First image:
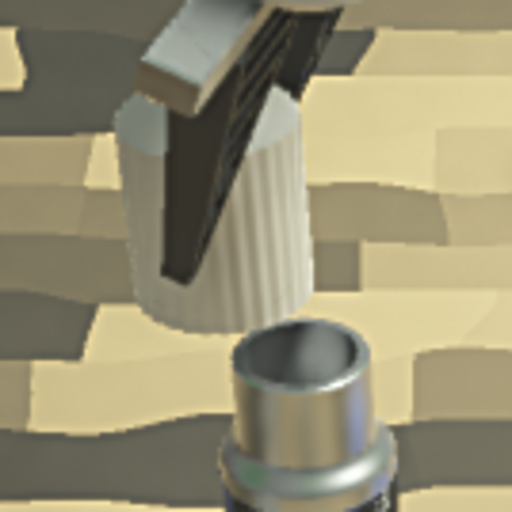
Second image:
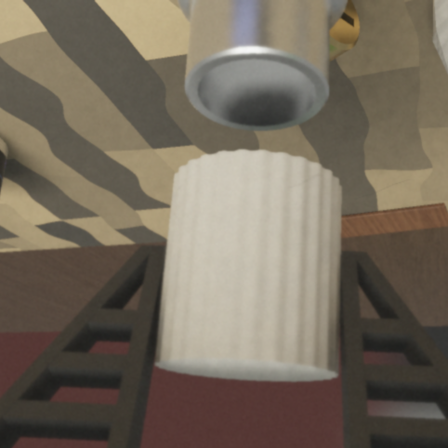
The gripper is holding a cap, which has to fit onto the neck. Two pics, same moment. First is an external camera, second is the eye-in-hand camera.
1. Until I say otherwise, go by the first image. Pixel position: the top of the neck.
[300, 353]
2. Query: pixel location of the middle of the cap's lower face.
[224, 289]
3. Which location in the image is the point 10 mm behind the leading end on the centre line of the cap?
[219, 234]
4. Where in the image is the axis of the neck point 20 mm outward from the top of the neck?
[292, 246]
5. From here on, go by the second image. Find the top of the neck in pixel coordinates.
[256, 95]
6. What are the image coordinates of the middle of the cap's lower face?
[257, 188]
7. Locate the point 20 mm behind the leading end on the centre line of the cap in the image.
[250, 303]
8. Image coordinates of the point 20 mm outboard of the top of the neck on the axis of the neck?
[250, 215]
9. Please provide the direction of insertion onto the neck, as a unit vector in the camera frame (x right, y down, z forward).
[0.05, -0.95, 0.30]
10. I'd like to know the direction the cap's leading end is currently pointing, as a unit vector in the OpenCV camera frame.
[0.06, -0.96, 0.29]
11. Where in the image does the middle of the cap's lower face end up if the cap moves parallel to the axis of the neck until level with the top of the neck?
[259, 134]
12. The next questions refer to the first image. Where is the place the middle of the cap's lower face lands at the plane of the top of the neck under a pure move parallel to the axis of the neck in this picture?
[229, 343]
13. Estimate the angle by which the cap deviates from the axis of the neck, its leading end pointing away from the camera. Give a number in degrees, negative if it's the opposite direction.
-1
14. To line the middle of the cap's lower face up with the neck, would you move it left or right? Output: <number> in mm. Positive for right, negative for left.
11.1
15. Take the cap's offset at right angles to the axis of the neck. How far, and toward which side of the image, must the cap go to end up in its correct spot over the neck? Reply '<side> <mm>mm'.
right 11.1mm
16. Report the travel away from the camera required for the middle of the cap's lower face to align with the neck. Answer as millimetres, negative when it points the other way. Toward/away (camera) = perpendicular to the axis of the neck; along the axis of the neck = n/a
-4.2
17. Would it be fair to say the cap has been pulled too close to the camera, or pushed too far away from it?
pushed
